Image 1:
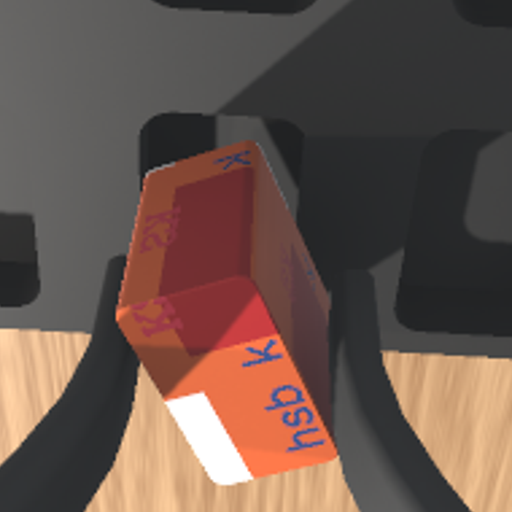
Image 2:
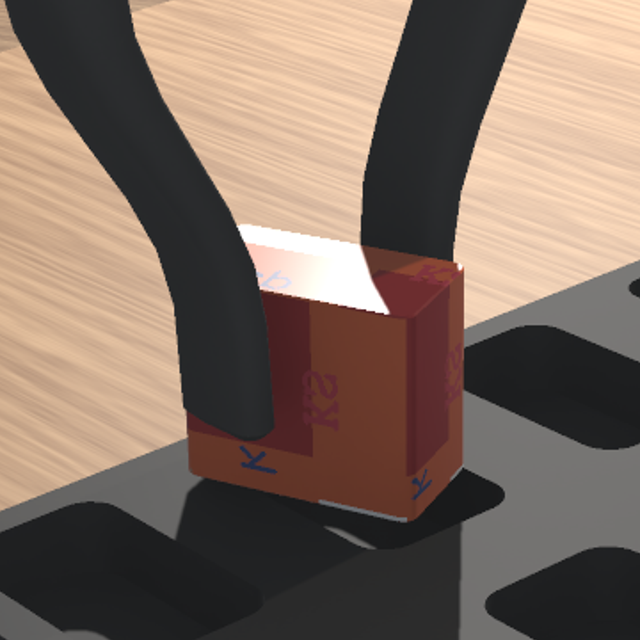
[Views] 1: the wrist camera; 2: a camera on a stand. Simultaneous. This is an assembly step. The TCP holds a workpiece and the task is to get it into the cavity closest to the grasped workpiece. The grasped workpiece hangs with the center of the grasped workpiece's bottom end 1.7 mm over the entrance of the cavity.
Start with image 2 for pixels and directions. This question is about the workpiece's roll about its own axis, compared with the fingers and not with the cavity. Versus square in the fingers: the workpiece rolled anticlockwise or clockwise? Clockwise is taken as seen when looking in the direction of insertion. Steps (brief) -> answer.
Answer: Across its leading end, its midline runs from [215, 445] to [439, 494]
Square in the fingers, that would run from [247, 425] to [407, 515]
So it's rolled about 24° anticlockwise
Answer: anticlockwise
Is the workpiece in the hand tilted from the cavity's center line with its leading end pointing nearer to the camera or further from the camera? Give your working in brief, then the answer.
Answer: Leading end at [325, 469]
30 mm back along its center line: [321, 289]
If it were straight, that would be at [317, 286]
The difference has a component of 2.4 px nearer to the camera
At about 2.72 px/mm, that's 2.4 / 2.72 = 0.9 mm
Its back end leans asin(0.9 / 30) = 2° that way, so its leading end points further from the camera
Answer: further
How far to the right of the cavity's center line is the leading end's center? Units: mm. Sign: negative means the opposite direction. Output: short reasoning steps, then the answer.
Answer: Leading end at [325, 469], cavity at [352, 475]
Gap along the axis ≈ 1.7 mm
Pushed straight in, it lands at [325, 479]
Its miss has a component of 27.2 px to the left
Scale that way ≈ 6.61 px/mm
Offset = 27.2 / 6.61 = 4.1 mm
Answer: -4.1
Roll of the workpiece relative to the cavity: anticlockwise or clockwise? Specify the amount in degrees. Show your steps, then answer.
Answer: Across its leading end, its midline runs from [215, 445] to [439, 494]
Matched to the cavity, that would run from [247, 425] to [407, 515]
So it's rolled about 24° anticlockwise
Answer: 24° anticlockwise
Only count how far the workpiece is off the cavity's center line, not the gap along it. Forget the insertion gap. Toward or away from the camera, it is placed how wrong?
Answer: Too much toward the camera
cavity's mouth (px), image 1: [219, 224]
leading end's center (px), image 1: [240, 241]
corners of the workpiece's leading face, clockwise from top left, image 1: [141, 171], [256, 136], [332, 305], [227, 333]
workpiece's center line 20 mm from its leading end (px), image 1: [236, 323]
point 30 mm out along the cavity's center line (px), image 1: [207, 358]
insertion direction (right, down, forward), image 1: [0.04, -0.54, 0.84]
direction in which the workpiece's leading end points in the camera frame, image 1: [0.04, -0.51, 0.86]
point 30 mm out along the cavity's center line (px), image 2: [345, 293]
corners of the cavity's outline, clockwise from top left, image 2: [191, 456], [327, 402], [521, 495], [381, 557]
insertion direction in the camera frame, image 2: [0.06, 0.88, 0.46]
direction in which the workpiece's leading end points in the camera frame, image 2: [0.04, 0.87, 0.49]
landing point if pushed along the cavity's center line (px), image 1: [241, 234]
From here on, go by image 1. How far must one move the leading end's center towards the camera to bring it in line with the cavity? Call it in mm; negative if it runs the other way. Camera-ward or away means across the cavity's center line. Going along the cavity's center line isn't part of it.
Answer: 1.9
